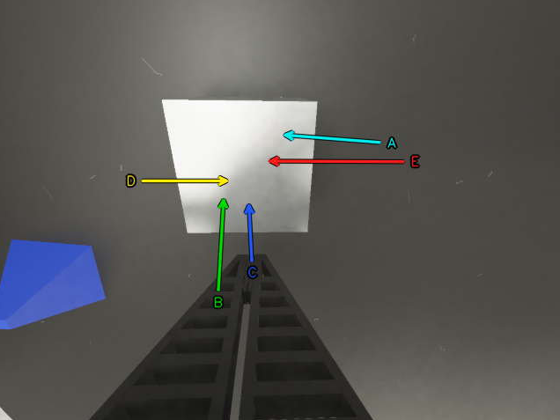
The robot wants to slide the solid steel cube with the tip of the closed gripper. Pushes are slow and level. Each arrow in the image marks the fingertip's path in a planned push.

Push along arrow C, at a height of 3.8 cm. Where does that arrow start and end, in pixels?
From (251, 260) to (248, 205)

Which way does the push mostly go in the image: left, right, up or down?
up

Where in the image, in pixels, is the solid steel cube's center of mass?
(250, 157)

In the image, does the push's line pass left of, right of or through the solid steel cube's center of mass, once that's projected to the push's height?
Through it

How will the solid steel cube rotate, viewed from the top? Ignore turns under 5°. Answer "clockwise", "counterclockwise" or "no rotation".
no rotation
